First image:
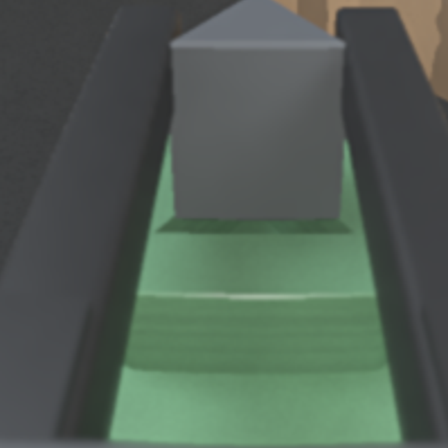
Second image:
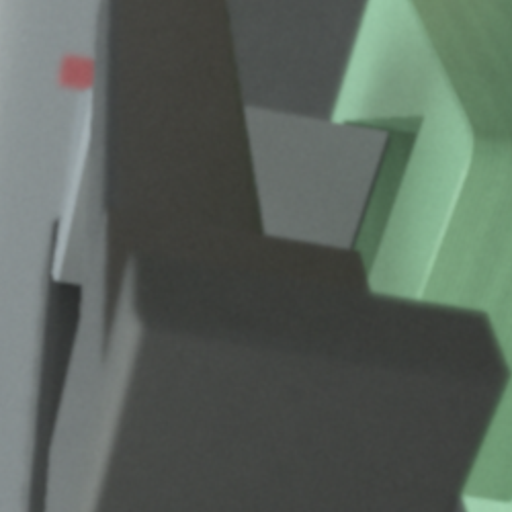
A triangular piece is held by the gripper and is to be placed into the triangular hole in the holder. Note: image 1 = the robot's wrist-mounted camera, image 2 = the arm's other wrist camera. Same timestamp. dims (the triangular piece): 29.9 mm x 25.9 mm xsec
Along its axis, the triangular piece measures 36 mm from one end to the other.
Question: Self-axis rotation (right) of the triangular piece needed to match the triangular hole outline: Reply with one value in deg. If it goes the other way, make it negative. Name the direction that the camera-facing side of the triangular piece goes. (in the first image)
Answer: 0
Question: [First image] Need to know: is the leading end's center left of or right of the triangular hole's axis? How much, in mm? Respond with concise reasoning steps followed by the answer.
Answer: Leading end at (257, 195), triangular hole at (255, 201)
Gap along the axis ≈ 2.7 mm
Pushed straight in, it lands at (257, 206)
Its miss has a component of 2.2 px right
Scale that way ≈ 5.19 px/mm
Offset = 2.2 / 5.19 = 0.4 mm
So: 0.4 mm right
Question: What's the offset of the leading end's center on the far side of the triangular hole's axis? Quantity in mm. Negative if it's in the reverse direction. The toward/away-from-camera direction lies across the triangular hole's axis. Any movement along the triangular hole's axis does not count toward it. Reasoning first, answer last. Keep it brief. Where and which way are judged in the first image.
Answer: The first image: leading end at (257, 195), triangular hole at (255, 201)
The second image: leading end at (350, 199), triangular hole at (366, 198)
Let g be the gap along the axis, d the offset away from the first image's camera, and s the offset to the right in the first image
s ≈ 0.4 mm
In the first image it looks 1.0 mm out along the axis: 0.81 g + 0.59 d = 1.0
In the second image it looks 0.6 mm across the axis (down is positive): -0.49 d - 0.87 s = 0.6
Solving: g = 2.6 mm, d = -1.9 mm
So: -1.9
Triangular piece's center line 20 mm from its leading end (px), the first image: (257, 105)
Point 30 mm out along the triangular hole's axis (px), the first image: (255, 64)
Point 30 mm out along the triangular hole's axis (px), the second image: (141, 158)
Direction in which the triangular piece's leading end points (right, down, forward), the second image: [0.98, 0.18, 0.09]
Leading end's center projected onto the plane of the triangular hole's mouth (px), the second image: (370, 203)
